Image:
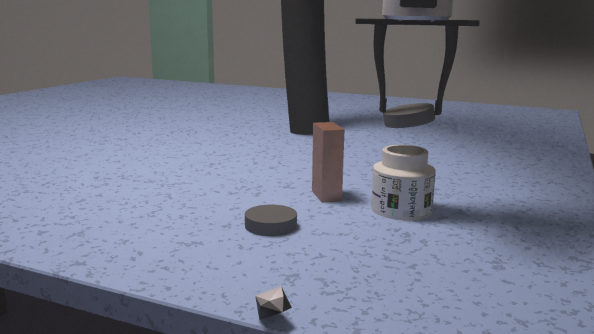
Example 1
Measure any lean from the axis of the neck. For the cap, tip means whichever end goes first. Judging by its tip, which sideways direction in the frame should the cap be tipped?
Left

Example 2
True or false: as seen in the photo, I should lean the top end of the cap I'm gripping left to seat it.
False

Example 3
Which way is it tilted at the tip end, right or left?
right

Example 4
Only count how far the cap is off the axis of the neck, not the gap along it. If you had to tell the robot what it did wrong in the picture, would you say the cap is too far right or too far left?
I'd say it's too far right.
